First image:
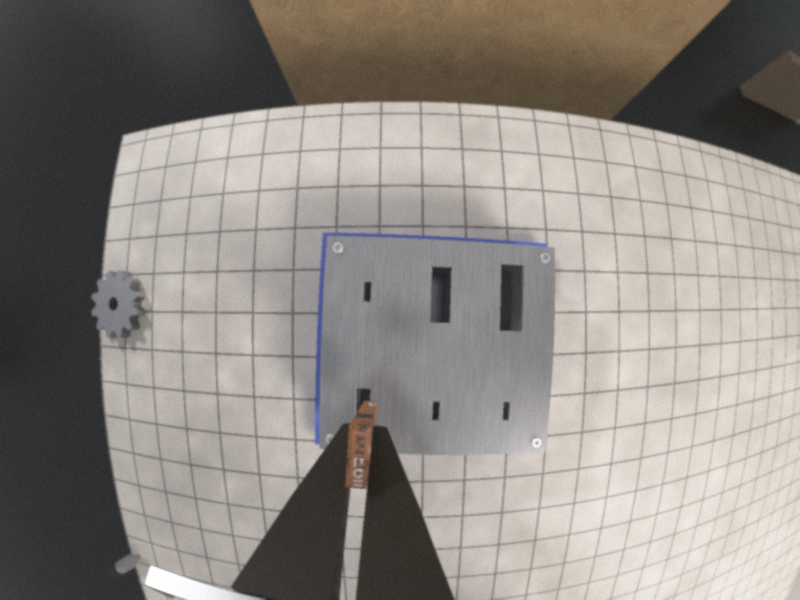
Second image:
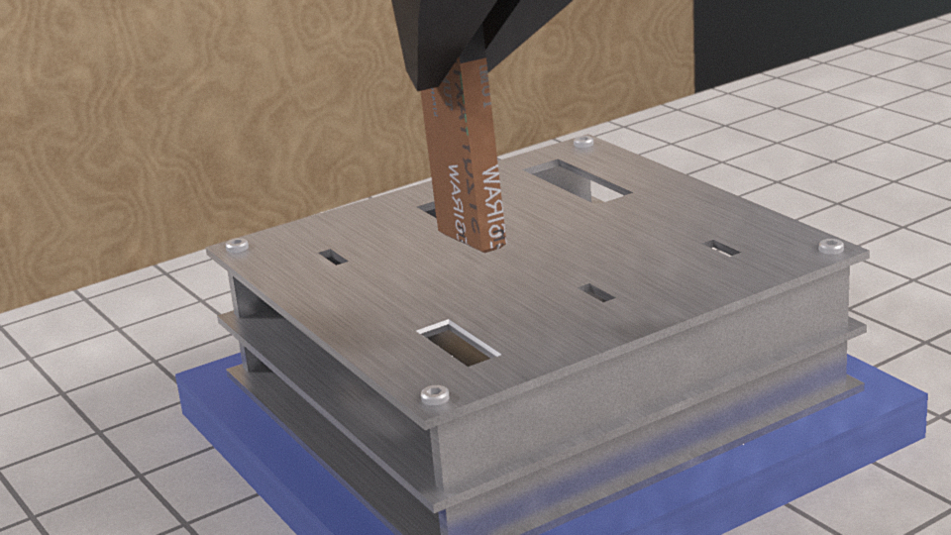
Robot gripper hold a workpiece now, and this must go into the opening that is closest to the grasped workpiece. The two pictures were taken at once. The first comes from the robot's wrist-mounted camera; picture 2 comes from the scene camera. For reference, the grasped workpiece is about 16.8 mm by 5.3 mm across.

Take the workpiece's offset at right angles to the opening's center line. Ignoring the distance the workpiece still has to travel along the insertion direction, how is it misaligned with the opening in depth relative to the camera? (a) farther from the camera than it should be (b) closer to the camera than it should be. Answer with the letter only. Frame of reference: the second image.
a

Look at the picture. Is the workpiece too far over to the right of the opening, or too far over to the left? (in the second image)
right

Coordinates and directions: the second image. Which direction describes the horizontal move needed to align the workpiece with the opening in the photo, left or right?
Left

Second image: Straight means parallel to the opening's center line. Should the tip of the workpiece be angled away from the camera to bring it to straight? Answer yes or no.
yes

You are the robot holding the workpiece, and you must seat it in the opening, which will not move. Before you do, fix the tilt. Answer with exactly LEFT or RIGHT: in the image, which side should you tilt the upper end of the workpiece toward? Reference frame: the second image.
RIGHT

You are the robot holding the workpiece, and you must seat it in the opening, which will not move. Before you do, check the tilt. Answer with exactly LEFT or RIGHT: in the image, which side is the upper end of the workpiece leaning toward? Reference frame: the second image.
LEFT
